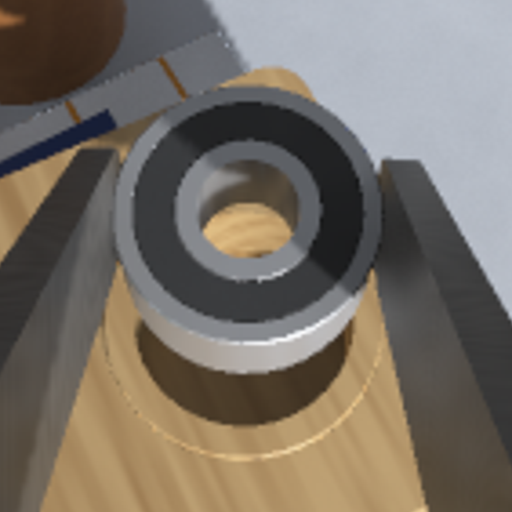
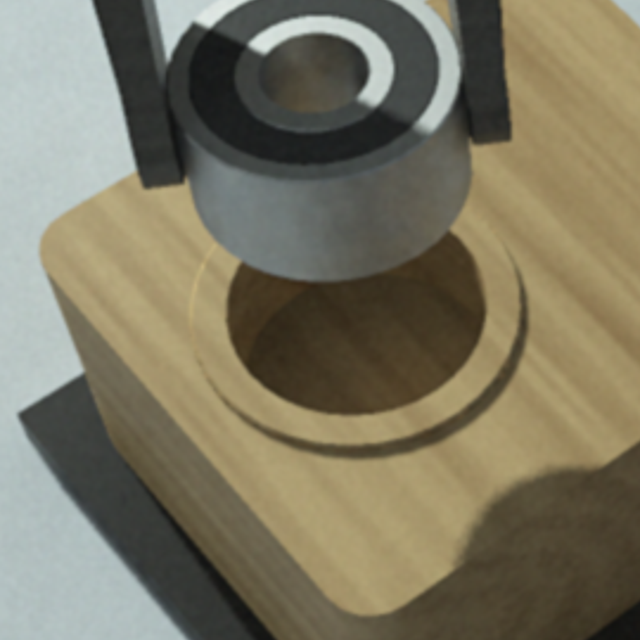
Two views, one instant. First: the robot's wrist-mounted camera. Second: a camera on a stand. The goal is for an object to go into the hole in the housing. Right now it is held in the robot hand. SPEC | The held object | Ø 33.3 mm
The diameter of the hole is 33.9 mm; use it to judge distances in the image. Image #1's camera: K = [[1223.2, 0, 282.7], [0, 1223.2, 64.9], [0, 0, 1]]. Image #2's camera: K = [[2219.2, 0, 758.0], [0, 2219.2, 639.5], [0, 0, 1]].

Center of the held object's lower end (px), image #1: [247, 247]
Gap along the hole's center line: 27.4 mm
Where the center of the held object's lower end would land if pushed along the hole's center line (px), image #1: [244, 314]
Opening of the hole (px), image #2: [357, 305]
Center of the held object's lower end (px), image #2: [332, 173]

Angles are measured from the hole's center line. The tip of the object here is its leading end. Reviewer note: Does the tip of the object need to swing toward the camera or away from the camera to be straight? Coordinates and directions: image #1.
The tip needs to swing 5° toward the camera.
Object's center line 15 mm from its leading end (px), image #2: [316, 81]
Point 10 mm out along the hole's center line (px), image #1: [245, 292]
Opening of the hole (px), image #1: [244, 314]
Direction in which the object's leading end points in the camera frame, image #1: [-0.04, 0.43, 0.90]
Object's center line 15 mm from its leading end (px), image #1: [248, 212]
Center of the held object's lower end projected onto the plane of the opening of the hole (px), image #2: [357, 305]
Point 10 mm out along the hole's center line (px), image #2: [348, 260]
